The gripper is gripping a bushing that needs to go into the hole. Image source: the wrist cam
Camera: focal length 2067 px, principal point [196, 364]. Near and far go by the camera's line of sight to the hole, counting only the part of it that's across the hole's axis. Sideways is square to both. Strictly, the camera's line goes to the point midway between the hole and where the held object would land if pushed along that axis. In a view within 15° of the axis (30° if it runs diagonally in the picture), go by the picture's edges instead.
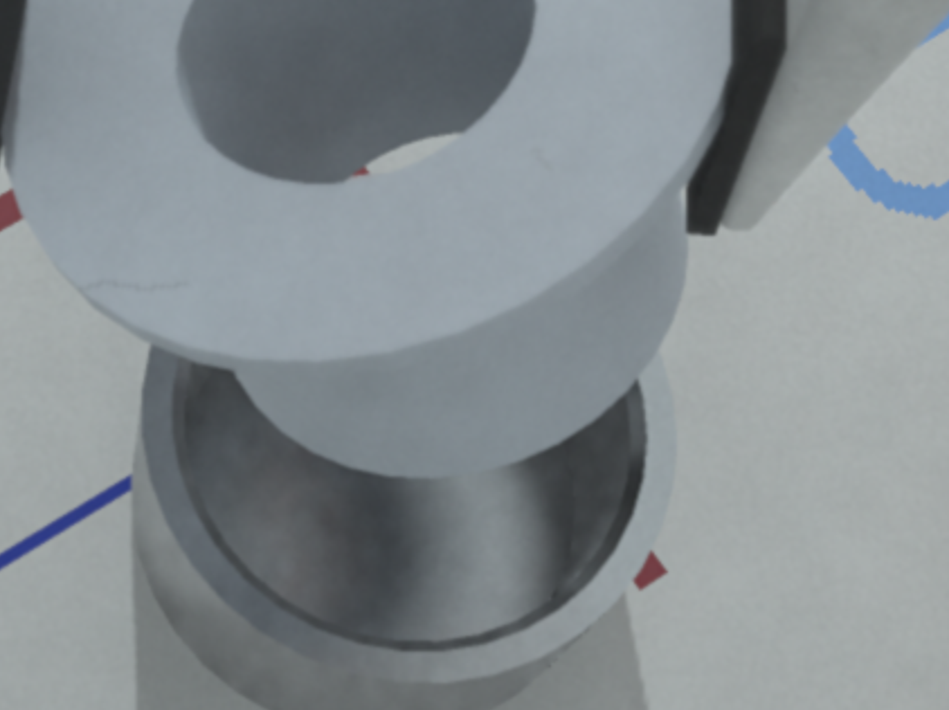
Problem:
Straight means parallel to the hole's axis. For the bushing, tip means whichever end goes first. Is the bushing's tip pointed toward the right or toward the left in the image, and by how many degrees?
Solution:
Toward the right, 23.4°
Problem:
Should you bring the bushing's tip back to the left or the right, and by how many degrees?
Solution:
The left, 23.4°
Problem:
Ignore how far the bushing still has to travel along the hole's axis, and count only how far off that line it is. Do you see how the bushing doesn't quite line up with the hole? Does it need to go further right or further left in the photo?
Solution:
It needs to go further right.
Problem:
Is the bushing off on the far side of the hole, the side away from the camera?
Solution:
Yes
